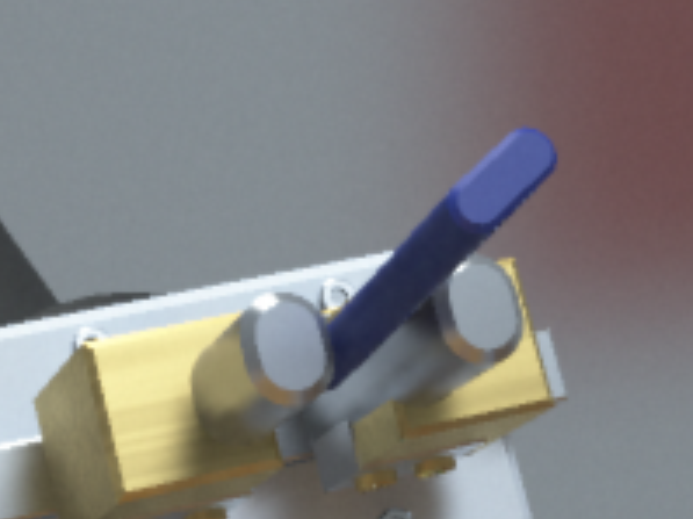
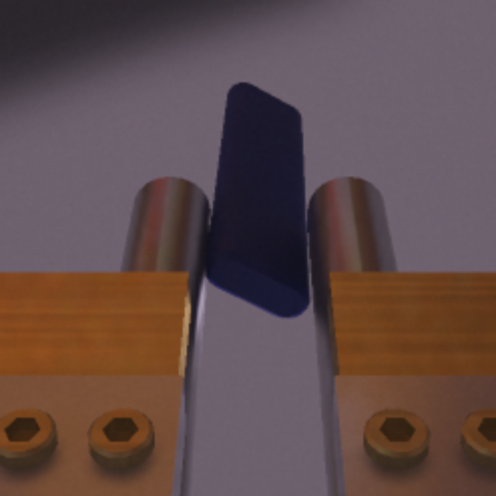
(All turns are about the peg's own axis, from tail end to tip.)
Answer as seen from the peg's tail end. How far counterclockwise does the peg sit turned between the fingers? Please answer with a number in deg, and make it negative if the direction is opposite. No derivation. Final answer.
-30
